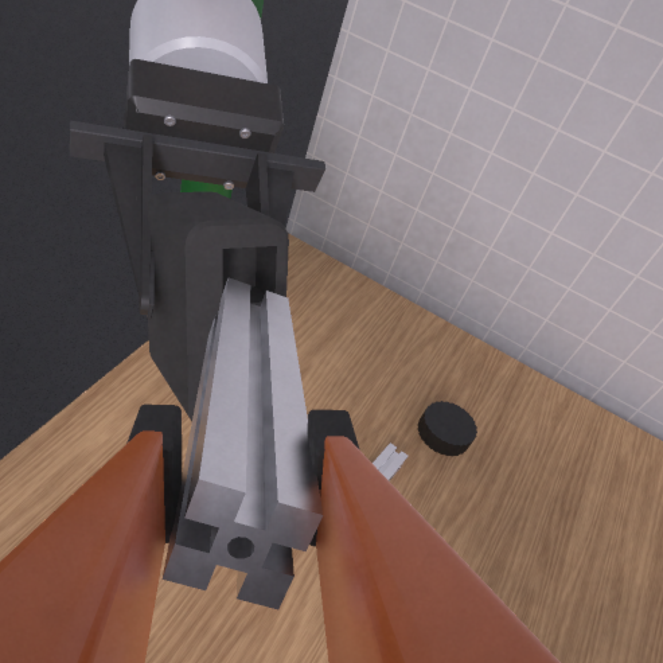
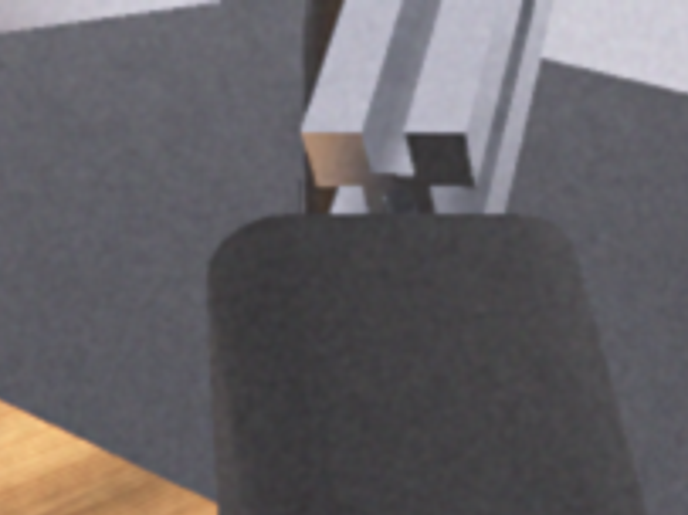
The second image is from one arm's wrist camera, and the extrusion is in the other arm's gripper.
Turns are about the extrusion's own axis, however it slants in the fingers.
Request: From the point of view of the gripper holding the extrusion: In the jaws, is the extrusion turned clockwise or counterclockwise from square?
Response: clockwise

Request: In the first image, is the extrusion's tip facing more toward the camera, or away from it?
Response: away
